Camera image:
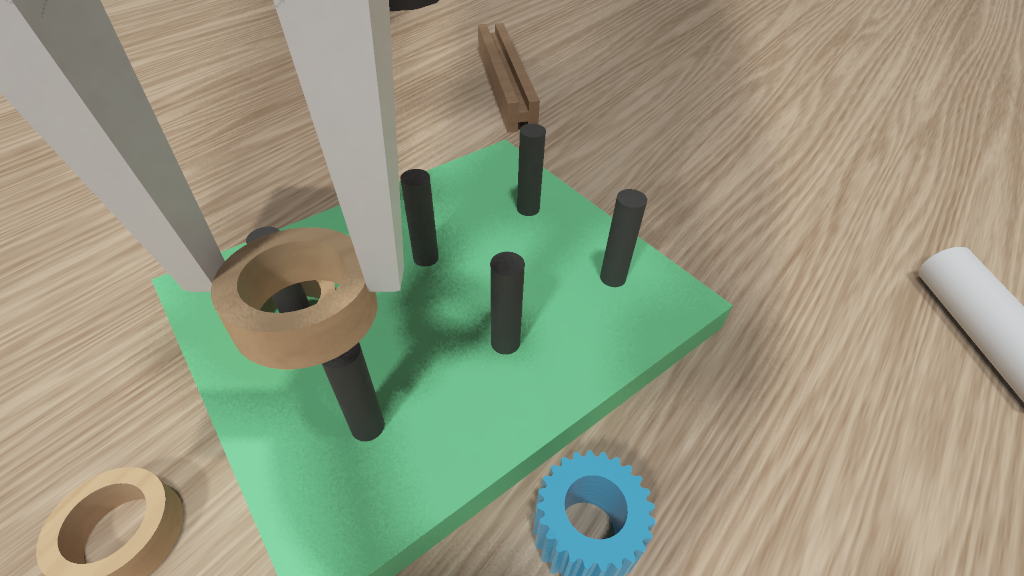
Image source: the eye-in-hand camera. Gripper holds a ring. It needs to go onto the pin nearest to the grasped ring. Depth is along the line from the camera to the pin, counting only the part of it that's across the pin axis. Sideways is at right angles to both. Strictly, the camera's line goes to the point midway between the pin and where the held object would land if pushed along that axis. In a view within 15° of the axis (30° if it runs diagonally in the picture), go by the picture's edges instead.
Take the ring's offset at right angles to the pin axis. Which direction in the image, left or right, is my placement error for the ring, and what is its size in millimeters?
Left, 3.1 mm

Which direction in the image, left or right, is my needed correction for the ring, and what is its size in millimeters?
Right, 3.1 mm

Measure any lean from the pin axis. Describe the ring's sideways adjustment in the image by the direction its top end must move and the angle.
Left, 2°

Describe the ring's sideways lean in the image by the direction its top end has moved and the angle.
Right, 2°

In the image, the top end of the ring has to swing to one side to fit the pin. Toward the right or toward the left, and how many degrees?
Toward the left, 2°

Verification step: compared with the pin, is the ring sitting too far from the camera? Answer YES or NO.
NO

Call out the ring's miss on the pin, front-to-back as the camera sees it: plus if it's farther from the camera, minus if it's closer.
-1.7 mm

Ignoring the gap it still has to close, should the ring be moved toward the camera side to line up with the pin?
No
